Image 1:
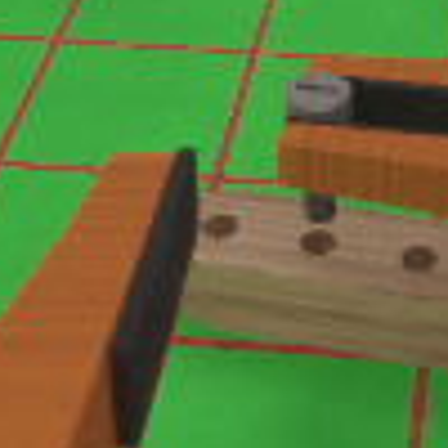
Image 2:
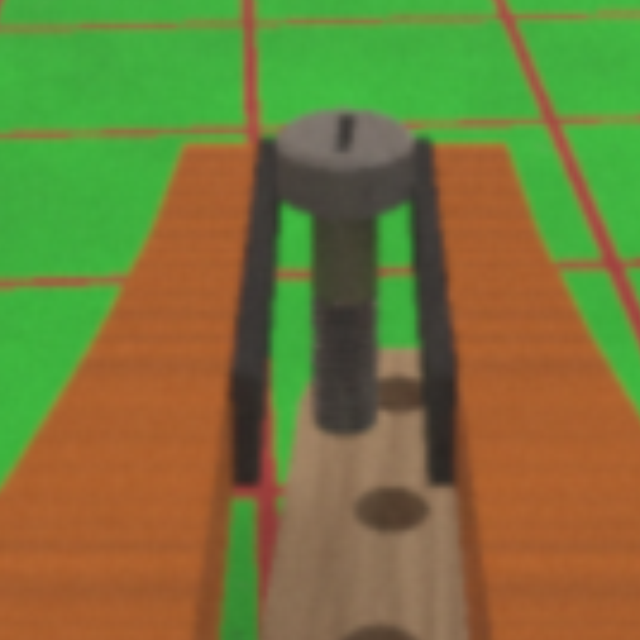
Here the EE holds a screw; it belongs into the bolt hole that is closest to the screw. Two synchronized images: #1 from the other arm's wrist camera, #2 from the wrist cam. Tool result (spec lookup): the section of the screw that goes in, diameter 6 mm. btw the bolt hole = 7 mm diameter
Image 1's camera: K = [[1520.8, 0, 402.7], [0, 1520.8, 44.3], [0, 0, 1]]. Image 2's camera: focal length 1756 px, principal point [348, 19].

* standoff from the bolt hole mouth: 10.3 mm
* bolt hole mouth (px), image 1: [318, 242]
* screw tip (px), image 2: [345, 419]
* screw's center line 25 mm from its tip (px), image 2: [344, 162]
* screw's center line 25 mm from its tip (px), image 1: [317, 101]
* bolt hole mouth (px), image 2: [390, 509]
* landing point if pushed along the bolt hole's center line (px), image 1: [320, 258]
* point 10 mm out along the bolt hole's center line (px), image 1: [317, 200]

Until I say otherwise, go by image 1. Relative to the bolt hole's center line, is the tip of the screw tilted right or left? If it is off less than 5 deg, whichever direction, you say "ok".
ok
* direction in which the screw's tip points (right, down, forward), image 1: [-0.02, 0.83, 0.55]
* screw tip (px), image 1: [319, 214]
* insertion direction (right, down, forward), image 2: [0.00, 0.94, 0.35]
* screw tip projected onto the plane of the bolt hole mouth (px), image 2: [345, 517]
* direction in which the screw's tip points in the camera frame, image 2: [0.00, 0.94, 0.35]
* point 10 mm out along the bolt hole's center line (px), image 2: [391, 414]

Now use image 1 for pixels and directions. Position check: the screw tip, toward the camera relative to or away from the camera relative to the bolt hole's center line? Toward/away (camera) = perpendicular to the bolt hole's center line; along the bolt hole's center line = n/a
toward

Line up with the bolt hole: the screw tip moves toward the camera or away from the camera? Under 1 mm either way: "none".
away

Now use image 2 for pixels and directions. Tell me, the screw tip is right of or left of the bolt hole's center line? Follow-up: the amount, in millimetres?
left, 4.1 mm

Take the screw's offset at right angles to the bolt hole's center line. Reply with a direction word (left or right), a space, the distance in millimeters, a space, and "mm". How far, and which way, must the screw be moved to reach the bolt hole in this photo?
right 4.1 mm
